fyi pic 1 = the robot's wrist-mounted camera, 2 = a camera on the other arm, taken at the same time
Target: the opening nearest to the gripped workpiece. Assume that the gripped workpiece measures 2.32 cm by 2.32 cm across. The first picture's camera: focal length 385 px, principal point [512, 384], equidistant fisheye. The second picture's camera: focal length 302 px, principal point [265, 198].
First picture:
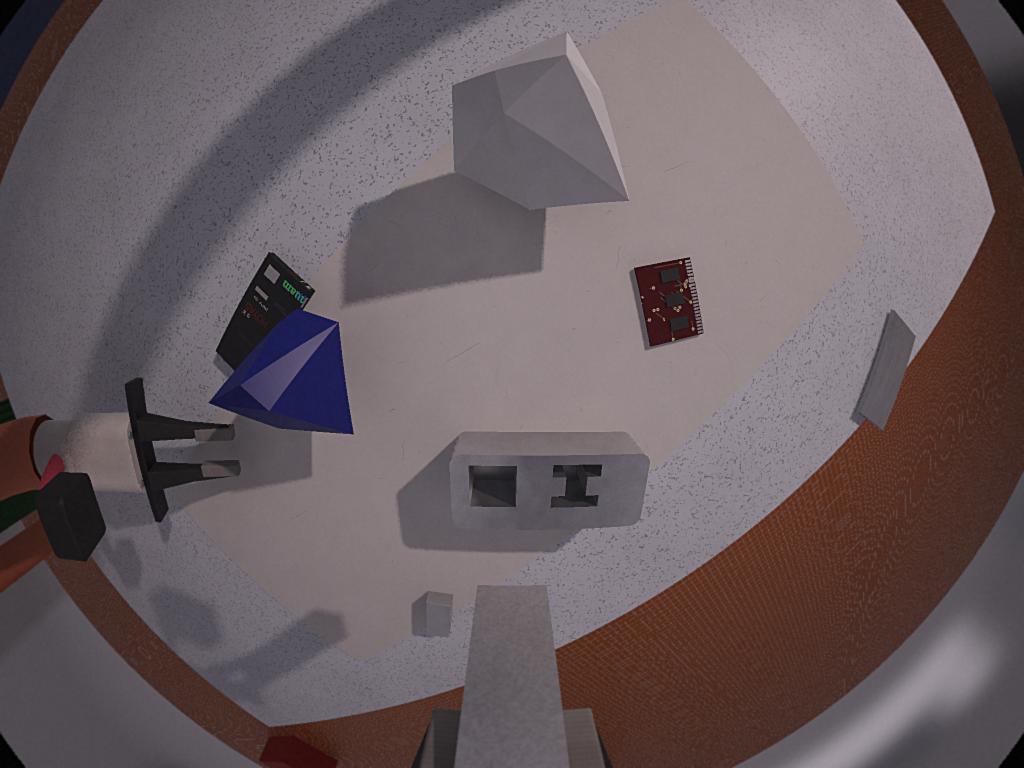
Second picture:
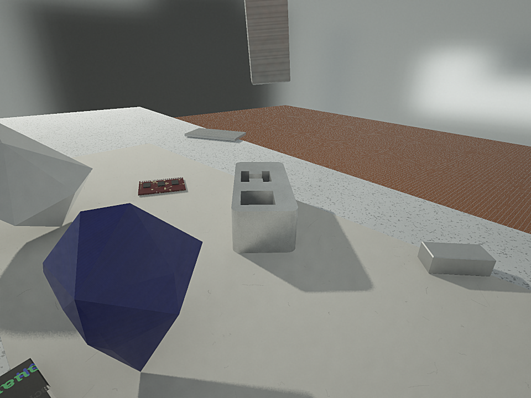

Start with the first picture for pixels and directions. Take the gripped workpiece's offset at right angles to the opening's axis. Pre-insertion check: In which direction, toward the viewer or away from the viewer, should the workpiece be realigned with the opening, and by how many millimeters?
Toward the viewer, 8 mm
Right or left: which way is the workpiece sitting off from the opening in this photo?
right
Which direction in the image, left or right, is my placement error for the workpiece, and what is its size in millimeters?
Right, 8 mm
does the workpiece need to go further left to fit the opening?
yes
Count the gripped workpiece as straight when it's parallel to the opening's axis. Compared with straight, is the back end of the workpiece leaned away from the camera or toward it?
Toward the camera
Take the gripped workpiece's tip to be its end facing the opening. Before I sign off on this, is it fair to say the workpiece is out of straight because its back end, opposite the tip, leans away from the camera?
No
